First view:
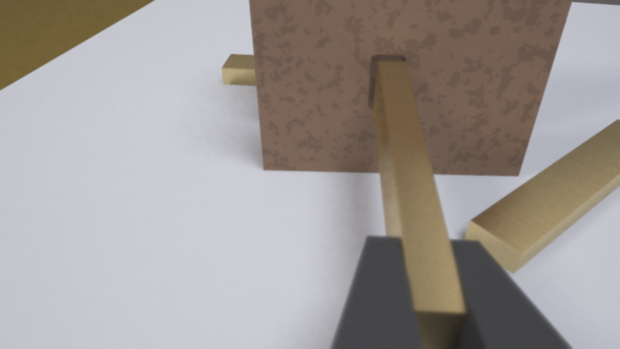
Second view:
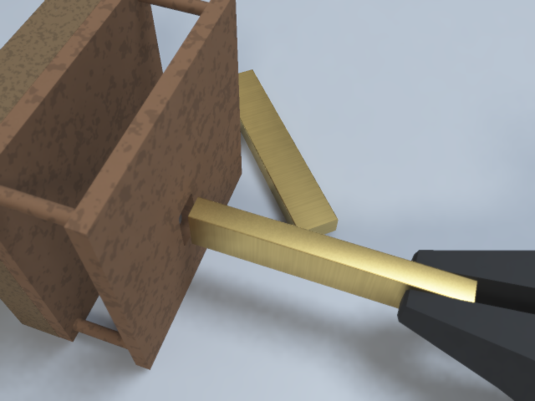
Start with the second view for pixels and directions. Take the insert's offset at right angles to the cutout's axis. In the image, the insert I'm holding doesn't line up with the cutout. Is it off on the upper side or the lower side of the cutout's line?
upper
